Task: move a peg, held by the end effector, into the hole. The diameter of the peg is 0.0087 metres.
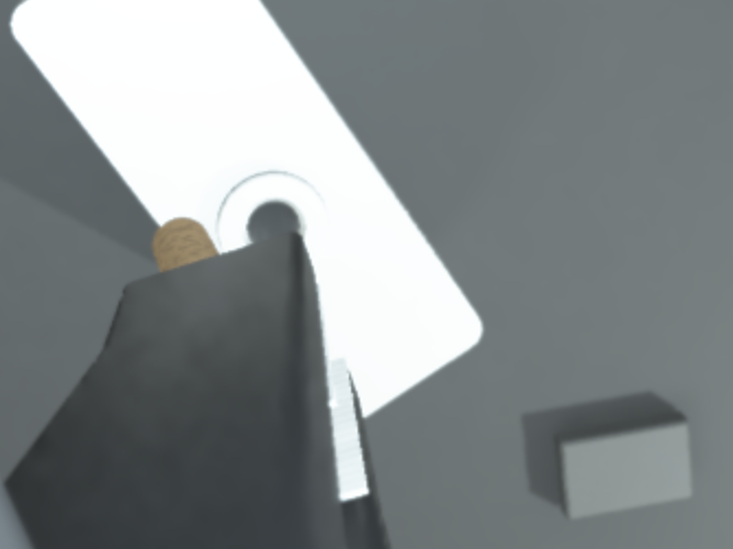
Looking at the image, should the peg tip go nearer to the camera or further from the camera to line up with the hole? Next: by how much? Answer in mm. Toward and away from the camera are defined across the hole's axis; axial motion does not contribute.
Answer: further, 6.8 mm
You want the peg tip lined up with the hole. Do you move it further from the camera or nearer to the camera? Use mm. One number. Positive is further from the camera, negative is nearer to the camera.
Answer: 6.8
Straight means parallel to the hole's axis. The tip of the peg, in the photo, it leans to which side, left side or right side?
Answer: left
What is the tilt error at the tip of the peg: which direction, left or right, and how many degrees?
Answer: Left, 5.2°
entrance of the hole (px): (273,228)
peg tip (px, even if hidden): (181,243)
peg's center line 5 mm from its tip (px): (185,252)
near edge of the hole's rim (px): (268,203)
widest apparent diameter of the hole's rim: 55 px
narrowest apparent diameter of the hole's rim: 51 px
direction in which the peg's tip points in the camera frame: [-0.17, -0.21, 0.96]
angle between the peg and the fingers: 11.2°
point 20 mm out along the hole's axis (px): (288,272)
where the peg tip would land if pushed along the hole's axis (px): (176,210)
